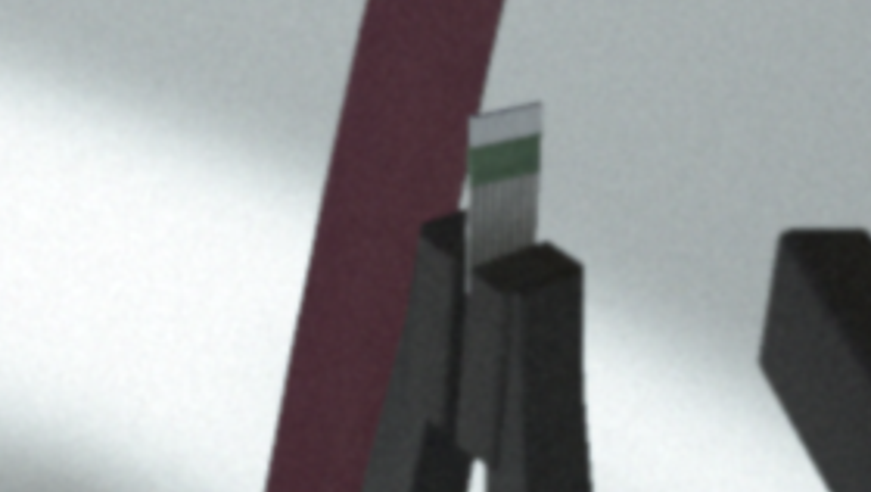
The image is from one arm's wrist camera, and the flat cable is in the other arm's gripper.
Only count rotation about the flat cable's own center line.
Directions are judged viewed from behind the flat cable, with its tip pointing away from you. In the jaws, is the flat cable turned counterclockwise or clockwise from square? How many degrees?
12.8 degrees counterclockwise
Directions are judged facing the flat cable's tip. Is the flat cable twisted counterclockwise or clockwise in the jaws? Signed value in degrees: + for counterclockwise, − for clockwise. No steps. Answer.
-12.8
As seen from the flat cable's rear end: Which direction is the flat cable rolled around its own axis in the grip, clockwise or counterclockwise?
counterclockwise
